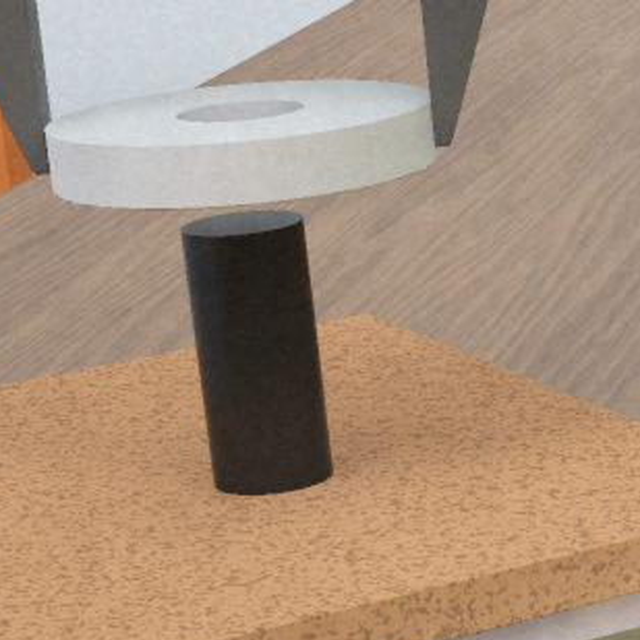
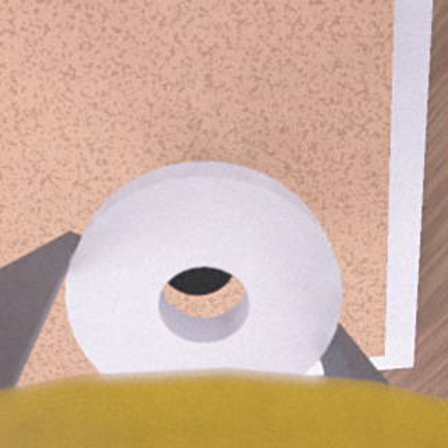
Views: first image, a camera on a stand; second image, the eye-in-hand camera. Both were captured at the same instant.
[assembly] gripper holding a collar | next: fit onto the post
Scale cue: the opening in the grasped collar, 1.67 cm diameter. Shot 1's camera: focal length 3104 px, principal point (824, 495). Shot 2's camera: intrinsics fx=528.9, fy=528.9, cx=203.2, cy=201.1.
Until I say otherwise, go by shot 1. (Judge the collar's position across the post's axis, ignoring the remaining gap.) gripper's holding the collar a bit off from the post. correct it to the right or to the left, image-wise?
to the left
